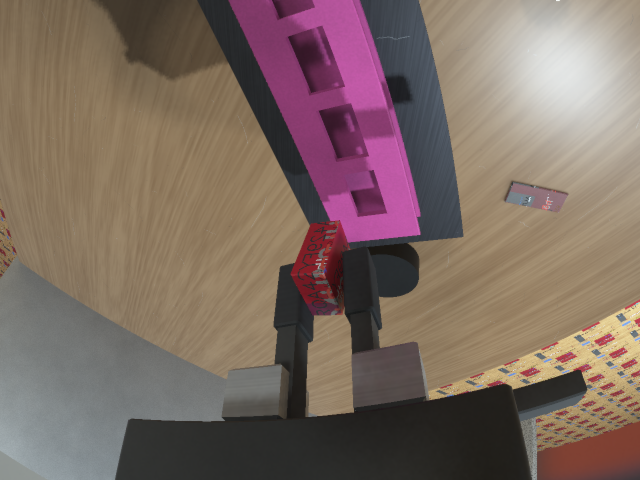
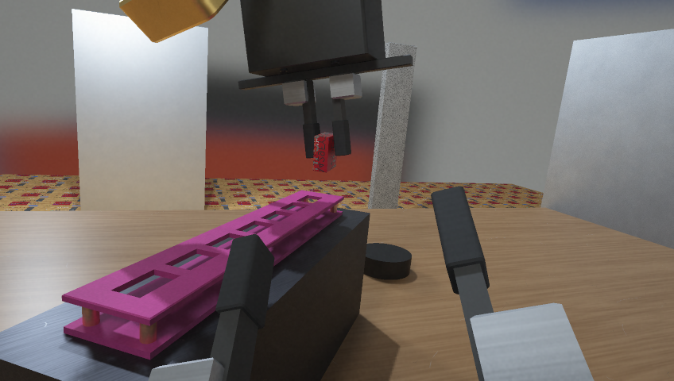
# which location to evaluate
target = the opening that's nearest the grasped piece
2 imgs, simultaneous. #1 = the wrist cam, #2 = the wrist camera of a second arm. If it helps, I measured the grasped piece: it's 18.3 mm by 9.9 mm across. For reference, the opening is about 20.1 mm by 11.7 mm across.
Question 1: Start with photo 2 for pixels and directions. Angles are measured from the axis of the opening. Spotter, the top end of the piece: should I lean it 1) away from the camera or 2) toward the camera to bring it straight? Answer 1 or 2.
1

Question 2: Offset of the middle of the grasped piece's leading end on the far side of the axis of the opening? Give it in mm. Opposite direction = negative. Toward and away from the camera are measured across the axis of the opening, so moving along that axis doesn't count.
-2
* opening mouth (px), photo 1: [365, 194]
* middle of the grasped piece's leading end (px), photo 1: [333, 242]
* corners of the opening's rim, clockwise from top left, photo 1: [341, 175], [373, 169], [387, 213], [357, 216]
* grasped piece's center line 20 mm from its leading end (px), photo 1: [319, 287]
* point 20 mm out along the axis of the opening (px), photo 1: [358, 233]
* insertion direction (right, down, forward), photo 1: [0.20, -0.71, 0.67]
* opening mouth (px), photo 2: [310, 199]
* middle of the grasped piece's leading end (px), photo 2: [324, 168]
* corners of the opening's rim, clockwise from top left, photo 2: [296, 200], [307, 195], [322, 197], [312, 203]
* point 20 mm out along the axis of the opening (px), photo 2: [312, 170]
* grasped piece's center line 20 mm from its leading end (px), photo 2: [326, 139]
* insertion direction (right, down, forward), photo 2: [-0.09, 0.97, 0.21]
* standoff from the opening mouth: 22 mm
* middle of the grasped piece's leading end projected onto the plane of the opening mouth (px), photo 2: [322, 200]
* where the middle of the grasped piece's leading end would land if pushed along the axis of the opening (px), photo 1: [344, 200]
